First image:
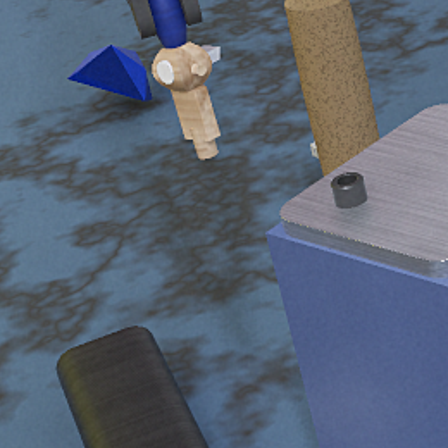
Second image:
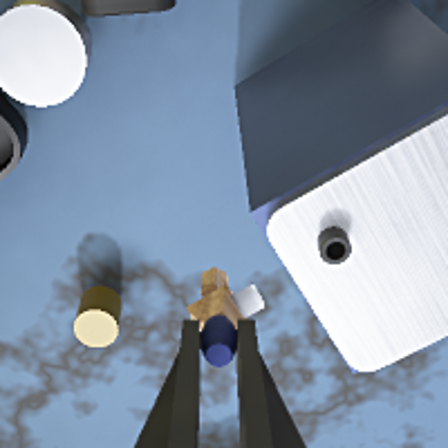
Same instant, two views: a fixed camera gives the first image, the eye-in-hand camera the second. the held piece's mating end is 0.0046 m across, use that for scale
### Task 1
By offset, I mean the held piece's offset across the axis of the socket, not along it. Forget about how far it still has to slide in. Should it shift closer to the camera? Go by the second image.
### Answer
No

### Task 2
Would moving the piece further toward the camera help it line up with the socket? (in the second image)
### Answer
No

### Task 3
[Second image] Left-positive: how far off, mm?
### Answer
28.7 mm

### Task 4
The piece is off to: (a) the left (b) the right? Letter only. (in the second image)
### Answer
a

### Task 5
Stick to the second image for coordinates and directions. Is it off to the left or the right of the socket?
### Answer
left

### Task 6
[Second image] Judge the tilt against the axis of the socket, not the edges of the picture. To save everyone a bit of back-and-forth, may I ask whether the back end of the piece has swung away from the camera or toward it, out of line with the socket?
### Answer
Toward

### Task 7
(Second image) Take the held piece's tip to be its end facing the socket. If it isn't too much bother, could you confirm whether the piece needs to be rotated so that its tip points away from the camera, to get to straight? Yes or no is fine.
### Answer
No

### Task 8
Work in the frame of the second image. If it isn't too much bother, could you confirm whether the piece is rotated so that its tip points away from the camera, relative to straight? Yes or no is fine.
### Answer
Yes
